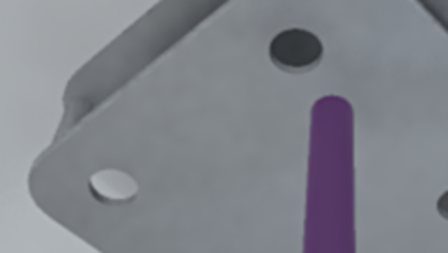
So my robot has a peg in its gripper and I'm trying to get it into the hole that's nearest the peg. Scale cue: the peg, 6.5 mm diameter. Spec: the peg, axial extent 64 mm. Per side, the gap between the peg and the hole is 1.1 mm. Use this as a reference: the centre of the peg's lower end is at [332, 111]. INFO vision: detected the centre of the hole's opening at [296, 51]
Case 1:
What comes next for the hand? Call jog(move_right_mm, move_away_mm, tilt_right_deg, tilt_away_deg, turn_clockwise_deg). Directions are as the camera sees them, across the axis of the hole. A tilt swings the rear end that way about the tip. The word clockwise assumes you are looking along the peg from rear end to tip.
jog(-5.7, -3.3, 1, 2, 0)
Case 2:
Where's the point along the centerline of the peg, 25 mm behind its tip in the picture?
[329, 227]
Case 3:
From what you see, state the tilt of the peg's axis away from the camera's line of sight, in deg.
35.5°
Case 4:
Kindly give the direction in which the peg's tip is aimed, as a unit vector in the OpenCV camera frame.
[0.02, -0.52, 0.85]
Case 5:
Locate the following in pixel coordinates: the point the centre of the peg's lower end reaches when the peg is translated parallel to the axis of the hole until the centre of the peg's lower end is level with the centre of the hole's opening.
[331, 69]
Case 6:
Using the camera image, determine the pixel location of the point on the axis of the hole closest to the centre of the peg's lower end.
[294, 92]
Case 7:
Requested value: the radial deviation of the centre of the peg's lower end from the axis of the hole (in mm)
6.6 mm
